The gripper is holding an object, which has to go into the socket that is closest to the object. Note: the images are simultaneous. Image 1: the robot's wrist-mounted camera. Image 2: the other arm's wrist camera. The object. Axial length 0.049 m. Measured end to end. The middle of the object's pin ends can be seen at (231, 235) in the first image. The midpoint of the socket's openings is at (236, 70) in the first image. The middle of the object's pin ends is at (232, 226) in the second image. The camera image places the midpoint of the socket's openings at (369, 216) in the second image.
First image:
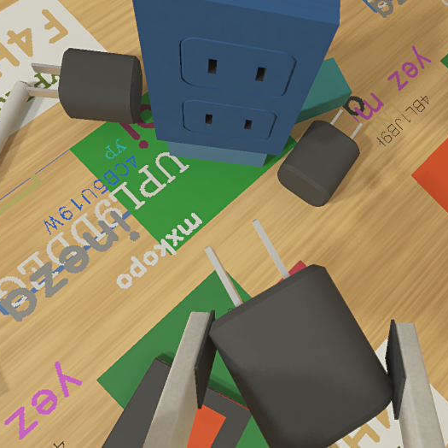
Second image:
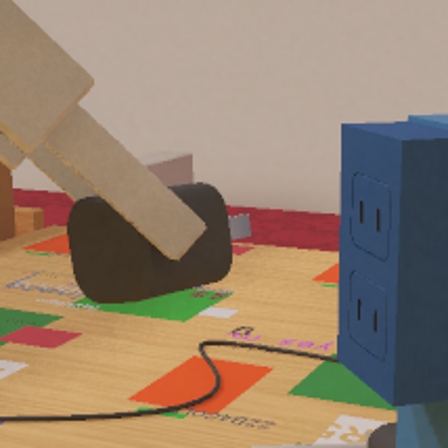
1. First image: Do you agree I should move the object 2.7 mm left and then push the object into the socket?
Not yet. Swing the object's back end 33° left, pivoting on its leading end. Roll it 12° clockwise, as seen from its back end. Then make that move, and push it straight in.
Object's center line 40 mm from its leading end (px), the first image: (316, 385)
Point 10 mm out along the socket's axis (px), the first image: (233, 104)
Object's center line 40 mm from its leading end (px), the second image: (131, 245)
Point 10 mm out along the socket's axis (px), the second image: (339, 218)
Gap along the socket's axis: 44.2 mm
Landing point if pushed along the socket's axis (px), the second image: (373, 217)
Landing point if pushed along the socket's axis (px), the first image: (246, 71)
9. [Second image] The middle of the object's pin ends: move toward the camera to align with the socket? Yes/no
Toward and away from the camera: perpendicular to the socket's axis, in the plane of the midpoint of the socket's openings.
No
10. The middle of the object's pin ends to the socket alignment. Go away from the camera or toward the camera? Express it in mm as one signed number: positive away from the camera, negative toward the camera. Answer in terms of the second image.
2.6
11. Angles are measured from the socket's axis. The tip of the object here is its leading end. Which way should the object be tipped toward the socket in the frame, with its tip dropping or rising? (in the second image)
dropping
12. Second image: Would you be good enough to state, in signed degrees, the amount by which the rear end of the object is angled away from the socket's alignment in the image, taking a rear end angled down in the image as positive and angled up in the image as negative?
+5°
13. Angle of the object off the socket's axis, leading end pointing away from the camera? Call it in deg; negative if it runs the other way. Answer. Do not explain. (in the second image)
33
